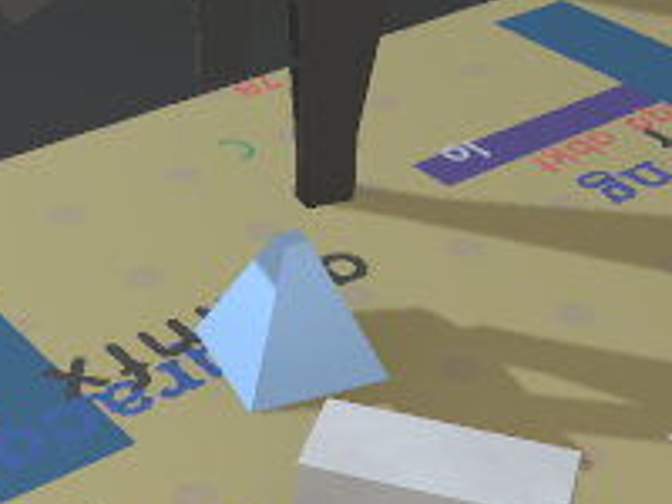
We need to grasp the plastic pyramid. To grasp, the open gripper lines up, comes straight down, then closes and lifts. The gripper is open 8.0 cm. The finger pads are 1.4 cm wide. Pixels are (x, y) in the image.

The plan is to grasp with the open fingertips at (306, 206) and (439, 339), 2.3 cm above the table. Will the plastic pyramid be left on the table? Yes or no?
Yes
